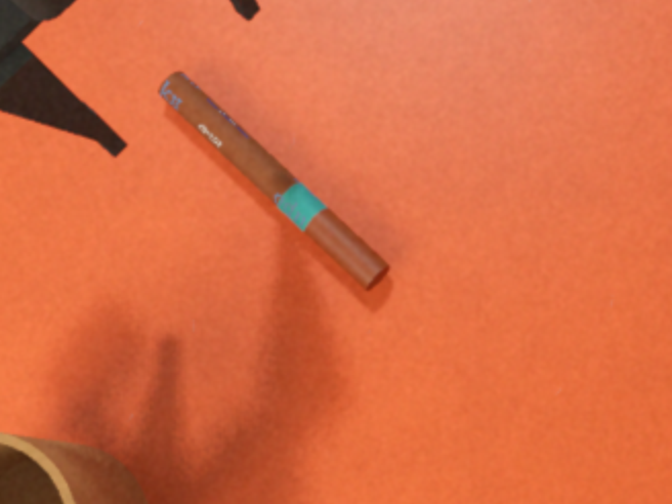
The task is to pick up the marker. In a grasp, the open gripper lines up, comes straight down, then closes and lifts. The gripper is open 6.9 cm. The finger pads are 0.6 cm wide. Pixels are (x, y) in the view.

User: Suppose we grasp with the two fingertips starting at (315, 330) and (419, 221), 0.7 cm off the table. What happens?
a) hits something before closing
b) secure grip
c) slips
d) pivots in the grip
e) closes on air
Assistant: b
